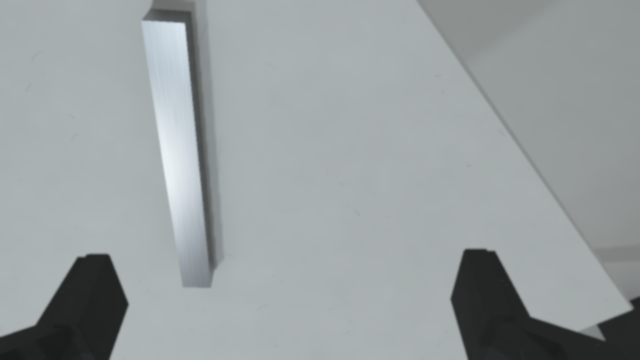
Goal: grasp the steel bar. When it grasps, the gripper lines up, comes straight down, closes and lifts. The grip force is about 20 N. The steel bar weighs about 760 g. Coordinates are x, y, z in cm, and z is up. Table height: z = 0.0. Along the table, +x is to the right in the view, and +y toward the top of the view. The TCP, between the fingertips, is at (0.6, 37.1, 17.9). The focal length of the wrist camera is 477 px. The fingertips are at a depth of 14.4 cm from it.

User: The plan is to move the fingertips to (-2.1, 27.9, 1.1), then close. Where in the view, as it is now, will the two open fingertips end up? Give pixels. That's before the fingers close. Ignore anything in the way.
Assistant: (191, 176) and (336, 175)

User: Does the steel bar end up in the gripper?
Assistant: No.

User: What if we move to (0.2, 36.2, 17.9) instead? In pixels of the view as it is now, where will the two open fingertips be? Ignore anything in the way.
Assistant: (114, 297) and (438, 292)

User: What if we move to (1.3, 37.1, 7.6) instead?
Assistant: (204, 106) and (418, 105)

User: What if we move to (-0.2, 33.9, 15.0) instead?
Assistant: (144, 275) and (403, 272)
